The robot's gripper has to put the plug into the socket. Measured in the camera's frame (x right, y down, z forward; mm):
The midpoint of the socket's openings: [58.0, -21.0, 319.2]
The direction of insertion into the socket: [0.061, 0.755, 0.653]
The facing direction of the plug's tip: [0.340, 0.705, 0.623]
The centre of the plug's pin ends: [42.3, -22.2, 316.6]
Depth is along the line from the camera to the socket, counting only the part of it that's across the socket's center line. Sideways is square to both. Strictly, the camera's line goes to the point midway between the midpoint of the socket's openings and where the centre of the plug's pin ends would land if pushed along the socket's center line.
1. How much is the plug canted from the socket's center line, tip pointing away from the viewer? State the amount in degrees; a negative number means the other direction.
3
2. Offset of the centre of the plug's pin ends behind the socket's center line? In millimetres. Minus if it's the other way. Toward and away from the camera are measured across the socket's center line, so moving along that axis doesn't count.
-3.5
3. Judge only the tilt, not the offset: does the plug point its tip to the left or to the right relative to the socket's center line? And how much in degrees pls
right, 16°
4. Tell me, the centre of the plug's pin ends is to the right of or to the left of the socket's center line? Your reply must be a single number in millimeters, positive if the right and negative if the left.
-15.1
